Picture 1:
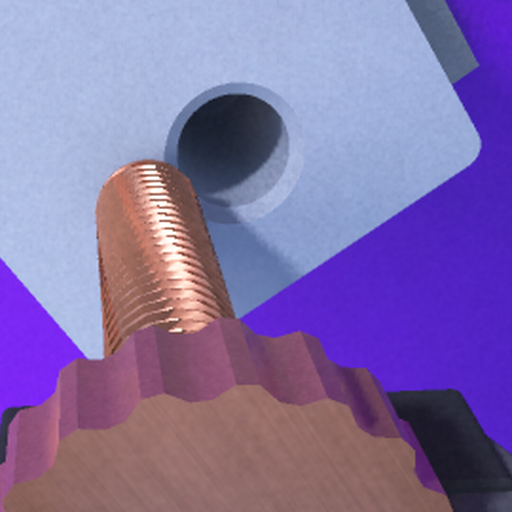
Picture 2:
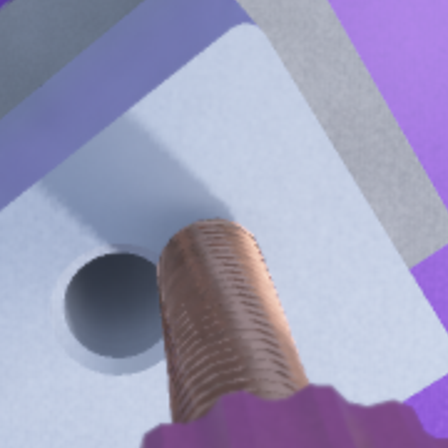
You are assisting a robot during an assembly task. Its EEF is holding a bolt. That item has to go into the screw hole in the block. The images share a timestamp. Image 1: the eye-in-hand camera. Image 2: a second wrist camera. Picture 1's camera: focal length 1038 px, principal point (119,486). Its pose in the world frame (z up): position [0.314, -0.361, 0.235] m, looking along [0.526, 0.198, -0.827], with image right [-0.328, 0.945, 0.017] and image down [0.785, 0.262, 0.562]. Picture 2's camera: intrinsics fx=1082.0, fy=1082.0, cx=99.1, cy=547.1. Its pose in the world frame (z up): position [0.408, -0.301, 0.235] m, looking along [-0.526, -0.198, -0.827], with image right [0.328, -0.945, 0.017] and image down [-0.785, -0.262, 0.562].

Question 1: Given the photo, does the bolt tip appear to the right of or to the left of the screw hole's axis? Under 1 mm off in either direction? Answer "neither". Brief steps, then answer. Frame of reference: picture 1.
Tip at (146,209), screw hole at (234,155)
Gap along the axis ≈ 2.4 mm
Pushed straight in, it lands at (146,204)
Its miss has a component of 96.9 px to the left
Scale that way ≈ 6.7 px/mm
Offset = 96.9 / 6.7 = 14.5 mm
Answer: Left
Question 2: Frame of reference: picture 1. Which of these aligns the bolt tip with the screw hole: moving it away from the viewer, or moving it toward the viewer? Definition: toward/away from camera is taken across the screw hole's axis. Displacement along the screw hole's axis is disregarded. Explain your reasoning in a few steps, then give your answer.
Picture 1: tip at (146,209), screw hole at (234,155)
Picture 2: tip at (210,270), screw hole at (119,311)
Let g be the gap along the axis, d the offset away from picture 1's camera, and s the offset to the right in picture 1
s ≈ -14.5 mm
In picture 1 it looks 2.2 mm out along the axis: 0.31 g + 0.94 d + 0.14 s = 2.2
In picture 2 it looks -4.7 mm out along the axis: 0.37 g - 0.91 d + 0.16 s = -4.7
Solving: g = 2.6 mm, d = 3.7 mm
Answer: Toward
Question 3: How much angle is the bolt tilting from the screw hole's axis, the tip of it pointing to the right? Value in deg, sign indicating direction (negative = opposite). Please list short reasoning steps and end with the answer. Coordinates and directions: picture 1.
Tip at (146,209)
50 mm back along its center line: (175,364)
If it were straight, that would be at (164,363)
The difference has a component of 9.9 px to the right
At about 9.03 px/mm, that's 9.9 / 9.03 = 1.1 mm
Its rear end leans asin(1.1 / 50) = 1° that way, so its tip points to the left
Answer: -1
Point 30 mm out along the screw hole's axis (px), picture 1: (260,227)
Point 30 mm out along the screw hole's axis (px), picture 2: (127,401)
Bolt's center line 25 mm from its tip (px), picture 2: (225,338)
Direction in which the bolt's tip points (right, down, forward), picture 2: [0.01, -0.56, 0.83]
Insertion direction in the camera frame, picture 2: [-0.02, -0.56, 0.83]
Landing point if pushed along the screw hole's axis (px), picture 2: (208,264)
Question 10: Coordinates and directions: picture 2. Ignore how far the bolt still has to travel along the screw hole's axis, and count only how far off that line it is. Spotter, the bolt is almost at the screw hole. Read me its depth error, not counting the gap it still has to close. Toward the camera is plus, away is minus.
+4.4 mm
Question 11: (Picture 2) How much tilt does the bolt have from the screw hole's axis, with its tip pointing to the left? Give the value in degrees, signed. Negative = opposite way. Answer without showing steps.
-1
